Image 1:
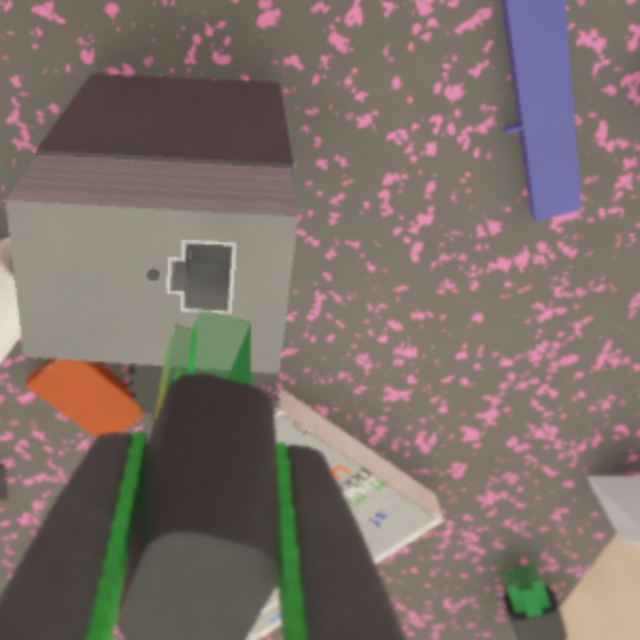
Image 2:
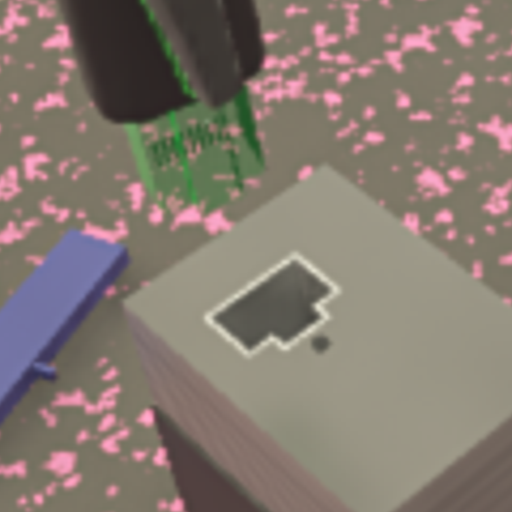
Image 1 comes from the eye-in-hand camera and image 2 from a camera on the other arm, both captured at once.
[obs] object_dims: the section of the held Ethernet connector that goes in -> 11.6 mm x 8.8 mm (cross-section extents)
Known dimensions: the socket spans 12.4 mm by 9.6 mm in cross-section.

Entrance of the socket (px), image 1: (207,277)
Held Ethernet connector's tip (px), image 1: (211,349)
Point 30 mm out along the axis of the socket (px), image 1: (196,408)
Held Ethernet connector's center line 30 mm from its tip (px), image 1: (198,556)
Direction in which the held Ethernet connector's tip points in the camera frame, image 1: [0.07, -0.49, 0.87]
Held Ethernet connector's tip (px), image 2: (203,175)
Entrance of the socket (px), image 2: (272,304)
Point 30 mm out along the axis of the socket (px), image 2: (226,115)
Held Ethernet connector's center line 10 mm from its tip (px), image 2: (185,107)
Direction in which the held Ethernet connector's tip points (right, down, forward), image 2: [0.04, 0.72, 0.70]
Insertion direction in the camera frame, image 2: [0.04, 0.72, 0.70]
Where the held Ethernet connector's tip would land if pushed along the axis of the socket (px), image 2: (240,315)
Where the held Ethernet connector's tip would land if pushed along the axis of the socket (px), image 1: (217,259)

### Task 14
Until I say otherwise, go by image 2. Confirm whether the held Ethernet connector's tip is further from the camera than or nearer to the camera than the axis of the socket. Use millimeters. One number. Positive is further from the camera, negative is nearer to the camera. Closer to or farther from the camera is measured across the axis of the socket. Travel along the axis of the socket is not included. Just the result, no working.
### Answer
0

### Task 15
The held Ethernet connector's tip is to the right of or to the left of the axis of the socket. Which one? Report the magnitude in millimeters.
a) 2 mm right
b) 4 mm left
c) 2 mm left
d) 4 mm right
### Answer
b

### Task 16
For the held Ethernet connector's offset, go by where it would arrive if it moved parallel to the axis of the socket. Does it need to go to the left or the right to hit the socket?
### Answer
right

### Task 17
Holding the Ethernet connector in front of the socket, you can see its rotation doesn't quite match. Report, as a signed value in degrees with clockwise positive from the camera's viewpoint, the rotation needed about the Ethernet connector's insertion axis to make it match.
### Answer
-14.4 degrees

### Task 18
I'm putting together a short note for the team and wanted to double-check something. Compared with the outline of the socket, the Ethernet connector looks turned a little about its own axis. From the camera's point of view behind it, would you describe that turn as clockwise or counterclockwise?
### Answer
Clockwise

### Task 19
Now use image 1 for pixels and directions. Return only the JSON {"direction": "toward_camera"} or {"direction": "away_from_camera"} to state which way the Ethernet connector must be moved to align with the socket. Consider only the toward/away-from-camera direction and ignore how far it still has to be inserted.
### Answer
{"direction": "away_from_camera"}

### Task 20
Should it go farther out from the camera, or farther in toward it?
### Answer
Farther out from the camera, 4 mm.
